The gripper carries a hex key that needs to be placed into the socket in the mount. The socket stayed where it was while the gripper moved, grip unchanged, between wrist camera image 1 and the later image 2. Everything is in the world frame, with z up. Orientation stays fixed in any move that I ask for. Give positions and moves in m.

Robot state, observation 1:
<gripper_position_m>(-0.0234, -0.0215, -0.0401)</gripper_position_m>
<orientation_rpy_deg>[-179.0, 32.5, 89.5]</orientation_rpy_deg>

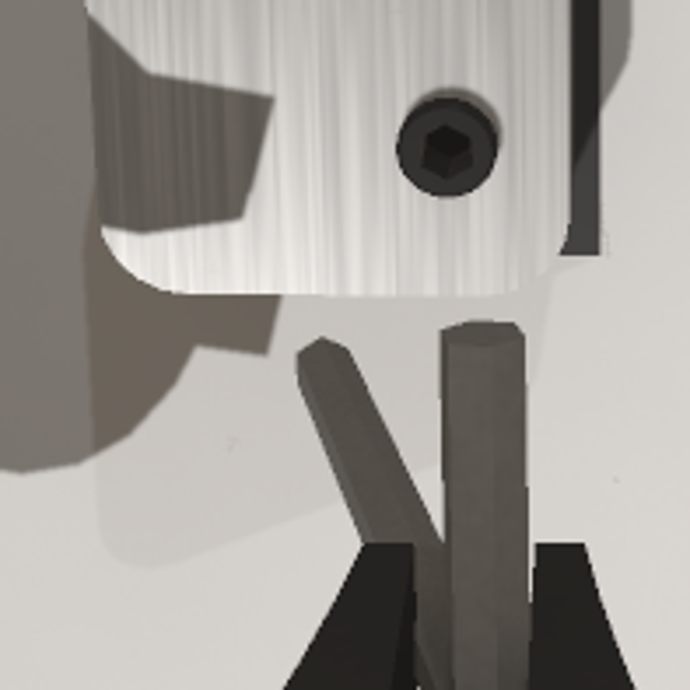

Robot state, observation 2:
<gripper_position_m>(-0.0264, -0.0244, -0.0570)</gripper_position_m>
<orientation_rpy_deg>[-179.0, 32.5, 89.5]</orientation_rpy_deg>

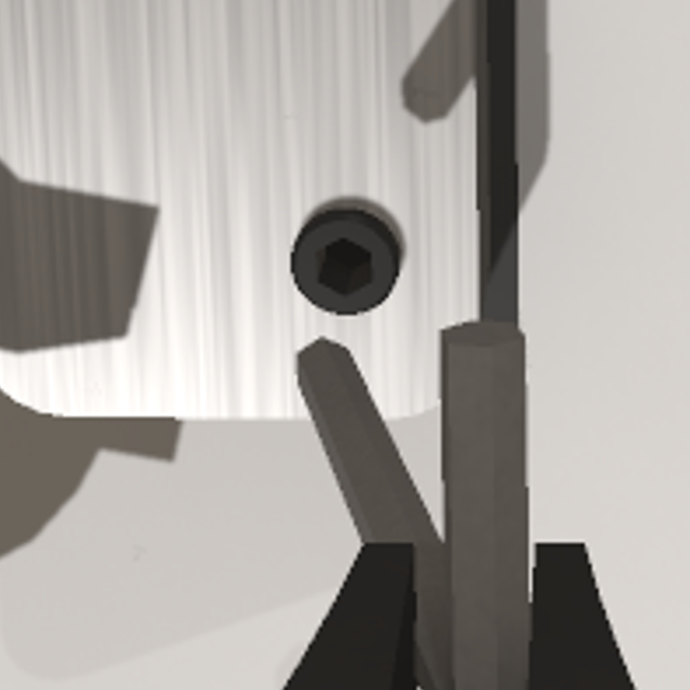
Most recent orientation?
[-179.0, 32.5, 89.5]
